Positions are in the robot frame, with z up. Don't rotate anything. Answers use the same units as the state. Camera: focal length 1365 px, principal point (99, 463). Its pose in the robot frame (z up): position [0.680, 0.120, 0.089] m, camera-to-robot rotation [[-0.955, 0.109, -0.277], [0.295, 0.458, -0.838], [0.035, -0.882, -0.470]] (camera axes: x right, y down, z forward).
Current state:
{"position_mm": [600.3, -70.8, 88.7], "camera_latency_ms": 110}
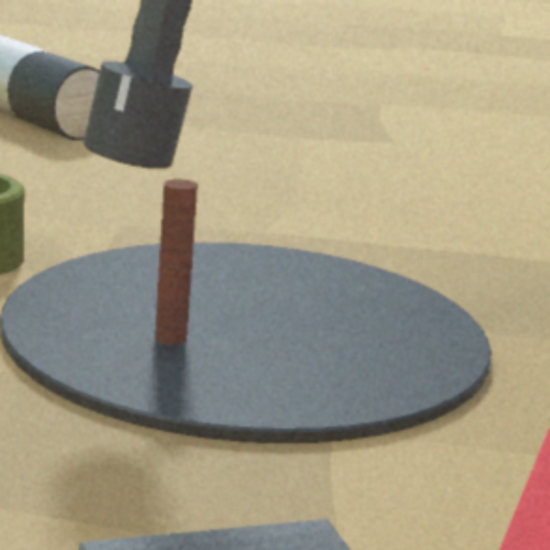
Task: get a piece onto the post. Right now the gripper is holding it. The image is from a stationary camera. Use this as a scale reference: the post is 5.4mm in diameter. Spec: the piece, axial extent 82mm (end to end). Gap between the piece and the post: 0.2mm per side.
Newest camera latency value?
110 ms

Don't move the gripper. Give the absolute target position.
[600.3, -70.8, 88.7]

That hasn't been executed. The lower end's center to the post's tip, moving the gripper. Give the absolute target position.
[591.4, -70.8, 83.8]
